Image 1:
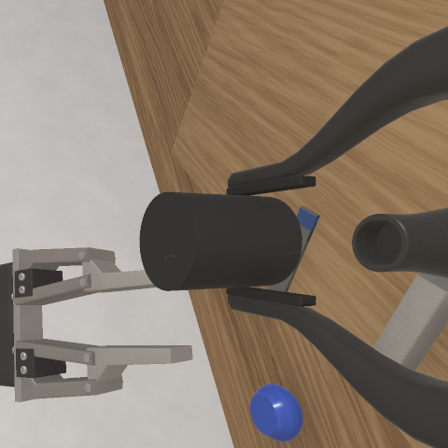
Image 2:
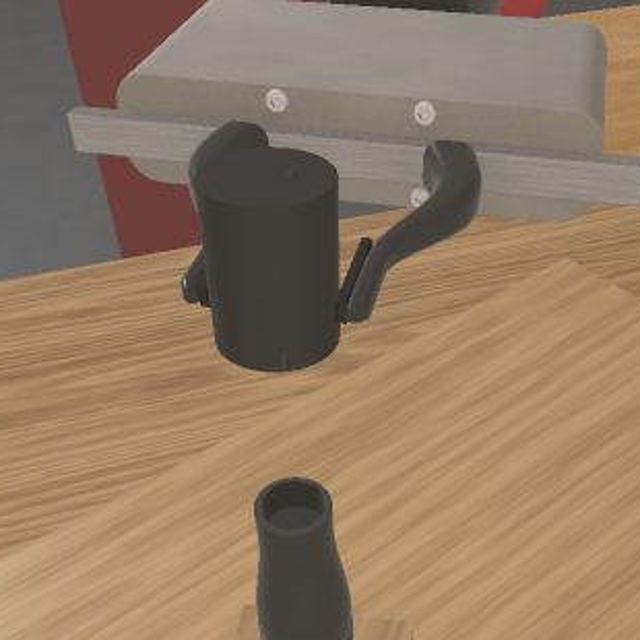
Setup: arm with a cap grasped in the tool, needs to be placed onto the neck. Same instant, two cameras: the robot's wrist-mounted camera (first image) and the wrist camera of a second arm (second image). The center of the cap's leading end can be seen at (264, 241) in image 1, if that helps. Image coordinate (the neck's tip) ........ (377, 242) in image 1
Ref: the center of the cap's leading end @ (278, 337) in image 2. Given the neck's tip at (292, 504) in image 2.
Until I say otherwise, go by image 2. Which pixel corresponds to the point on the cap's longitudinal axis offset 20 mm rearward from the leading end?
(271, 238)
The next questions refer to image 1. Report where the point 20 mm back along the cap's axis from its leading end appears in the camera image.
(202, 241)
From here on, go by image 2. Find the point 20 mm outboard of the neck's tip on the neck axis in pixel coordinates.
(285, 441)
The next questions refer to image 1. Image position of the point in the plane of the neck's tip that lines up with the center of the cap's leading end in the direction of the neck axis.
(388, 241)
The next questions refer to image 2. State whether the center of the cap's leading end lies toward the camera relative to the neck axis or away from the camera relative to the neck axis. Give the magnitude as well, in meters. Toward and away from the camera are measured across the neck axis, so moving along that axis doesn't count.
Away, 0.0034 m
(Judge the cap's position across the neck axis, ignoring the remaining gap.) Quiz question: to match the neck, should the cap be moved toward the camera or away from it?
Toward it
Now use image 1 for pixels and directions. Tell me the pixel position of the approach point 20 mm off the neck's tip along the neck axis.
(325, 242)
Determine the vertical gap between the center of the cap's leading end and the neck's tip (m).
0.0440 m
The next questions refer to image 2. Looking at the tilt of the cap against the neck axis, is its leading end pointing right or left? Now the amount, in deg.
Left, 2 degrees
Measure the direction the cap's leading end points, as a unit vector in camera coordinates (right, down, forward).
[-0.02, 0.72, 0.69]
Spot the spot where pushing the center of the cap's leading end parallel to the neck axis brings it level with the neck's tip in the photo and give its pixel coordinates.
(294, 493)
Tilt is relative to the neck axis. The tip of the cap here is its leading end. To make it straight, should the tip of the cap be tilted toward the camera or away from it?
The tip should be tilted 5° away from the camera.
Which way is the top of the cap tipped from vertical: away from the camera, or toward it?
away
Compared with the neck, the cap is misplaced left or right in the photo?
Right
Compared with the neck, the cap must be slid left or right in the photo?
Left
